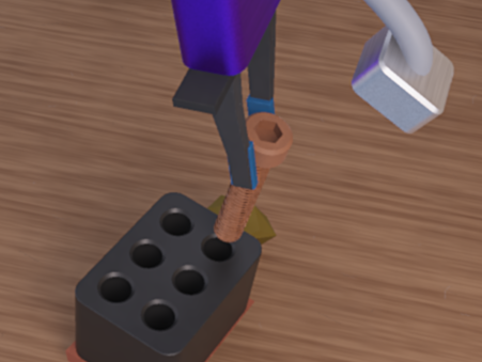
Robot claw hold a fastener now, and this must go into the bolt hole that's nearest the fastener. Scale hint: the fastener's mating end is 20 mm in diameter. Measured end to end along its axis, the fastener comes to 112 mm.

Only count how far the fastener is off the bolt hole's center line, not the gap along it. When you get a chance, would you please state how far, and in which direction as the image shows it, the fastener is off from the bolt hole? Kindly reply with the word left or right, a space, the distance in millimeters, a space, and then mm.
right 3.8 mm

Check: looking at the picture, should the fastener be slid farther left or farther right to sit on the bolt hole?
Farther left

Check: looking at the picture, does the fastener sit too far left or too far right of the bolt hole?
Too far right

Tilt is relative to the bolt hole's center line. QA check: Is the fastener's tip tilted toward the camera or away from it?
The tip is tilted 4.5° away from the camera.

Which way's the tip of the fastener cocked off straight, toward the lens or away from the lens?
Away

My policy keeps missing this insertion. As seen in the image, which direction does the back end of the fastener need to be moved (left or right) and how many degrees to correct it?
Left, 5.5 degrees

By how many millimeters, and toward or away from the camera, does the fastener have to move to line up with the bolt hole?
8.1 mm toward the camera.

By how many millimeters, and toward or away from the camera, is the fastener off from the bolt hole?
8.1 mm away from the camera.
